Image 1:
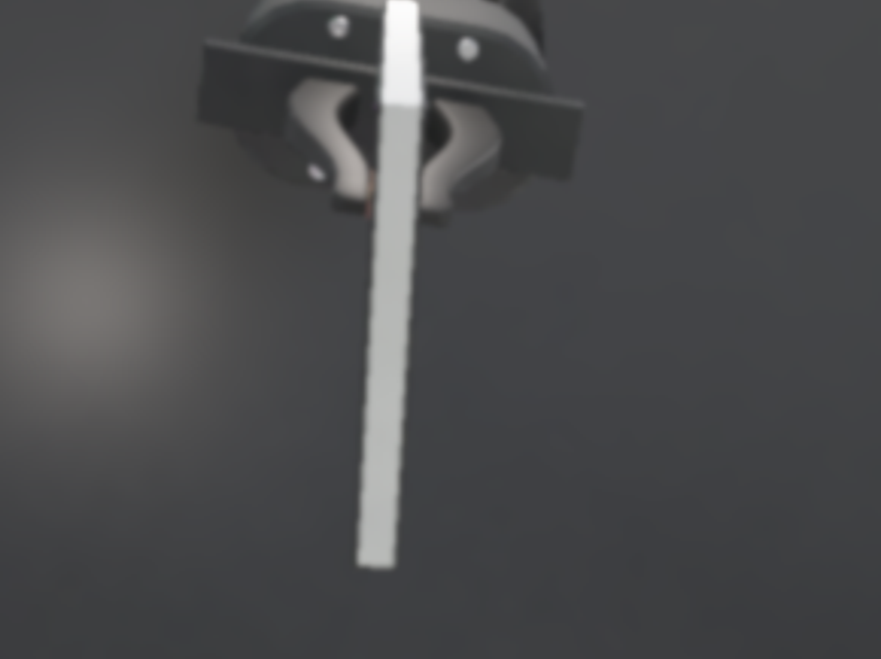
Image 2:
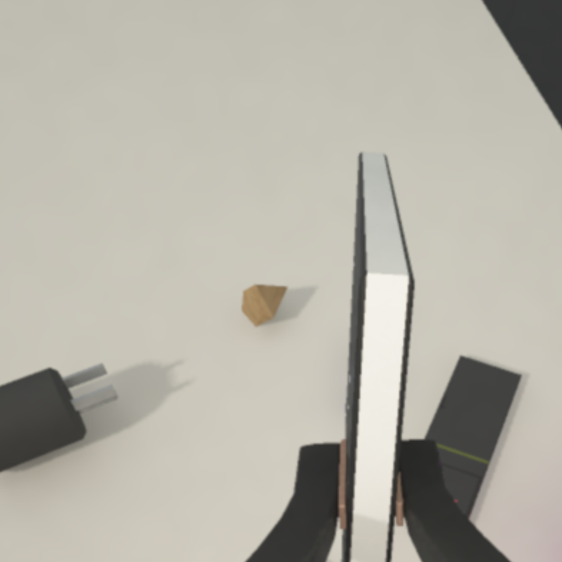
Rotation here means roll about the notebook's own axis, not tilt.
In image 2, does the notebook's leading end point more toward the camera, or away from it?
Away
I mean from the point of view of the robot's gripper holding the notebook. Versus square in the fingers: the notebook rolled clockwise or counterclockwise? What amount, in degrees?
5.2° clockwise
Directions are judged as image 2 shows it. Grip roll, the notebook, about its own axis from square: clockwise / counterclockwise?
Clockwise
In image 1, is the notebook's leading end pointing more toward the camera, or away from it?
Toward
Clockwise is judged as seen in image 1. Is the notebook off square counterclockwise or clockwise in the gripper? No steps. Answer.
Counterclockwise
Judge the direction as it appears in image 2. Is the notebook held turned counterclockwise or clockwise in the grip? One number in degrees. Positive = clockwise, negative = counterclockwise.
5.2
